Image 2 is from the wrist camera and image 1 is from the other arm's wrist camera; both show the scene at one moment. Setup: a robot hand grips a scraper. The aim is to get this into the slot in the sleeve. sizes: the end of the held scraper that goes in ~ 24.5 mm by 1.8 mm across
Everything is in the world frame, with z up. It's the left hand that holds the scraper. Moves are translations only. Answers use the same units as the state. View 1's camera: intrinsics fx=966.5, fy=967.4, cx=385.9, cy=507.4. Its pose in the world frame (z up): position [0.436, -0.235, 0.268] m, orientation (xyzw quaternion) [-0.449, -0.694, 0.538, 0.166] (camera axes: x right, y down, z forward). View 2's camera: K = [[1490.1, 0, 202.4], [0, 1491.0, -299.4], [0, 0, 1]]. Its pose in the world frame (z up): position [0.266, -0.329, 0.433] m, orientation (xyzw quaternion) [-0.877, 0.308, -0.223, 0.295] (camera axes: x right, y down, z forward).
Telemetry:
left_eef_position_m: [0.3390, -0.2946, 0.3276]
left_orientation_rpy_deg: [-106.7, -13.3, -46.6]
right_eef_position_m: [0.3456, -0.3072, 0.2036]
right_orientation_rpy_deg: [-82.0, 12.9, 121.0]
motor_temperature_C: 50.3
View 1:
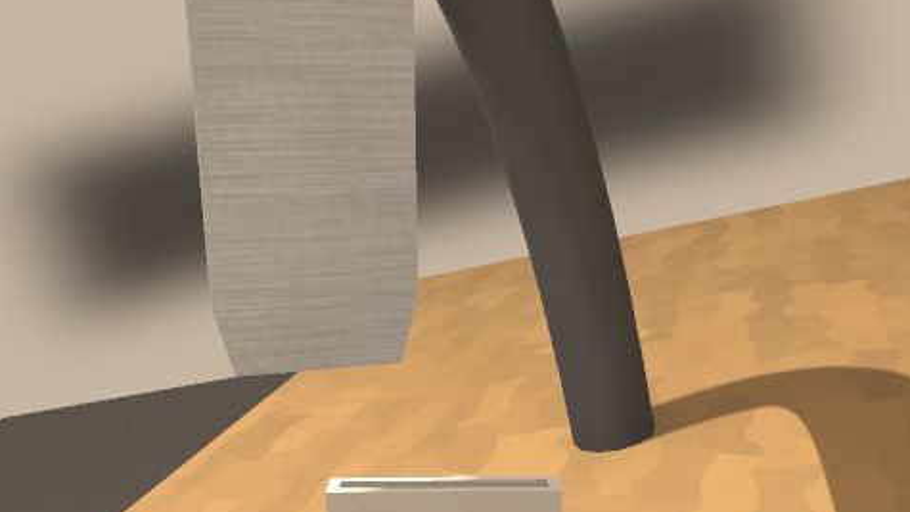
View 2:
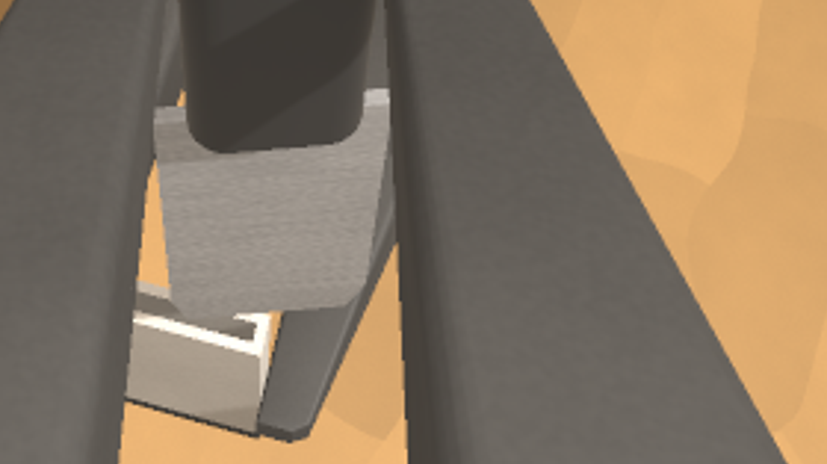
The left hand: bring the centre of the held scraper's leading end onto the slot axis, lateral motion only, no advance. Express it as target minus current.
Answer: [-0.0061, 0.0130, -0.0032]
